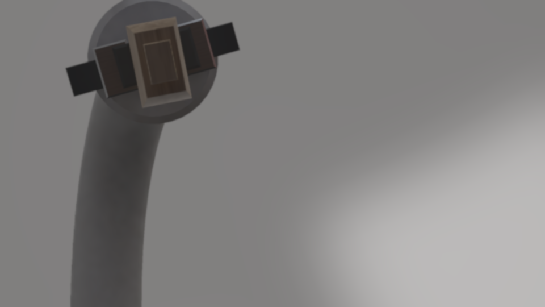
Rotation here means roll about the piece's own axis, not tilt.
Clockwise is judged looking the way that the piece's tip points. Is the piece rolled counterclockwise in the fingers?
Yes
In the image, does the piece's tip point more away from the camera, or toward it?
Toward
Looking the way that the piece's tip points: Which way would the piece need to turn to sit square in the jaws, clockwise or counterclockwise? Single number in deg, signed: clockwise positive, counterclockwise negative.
5
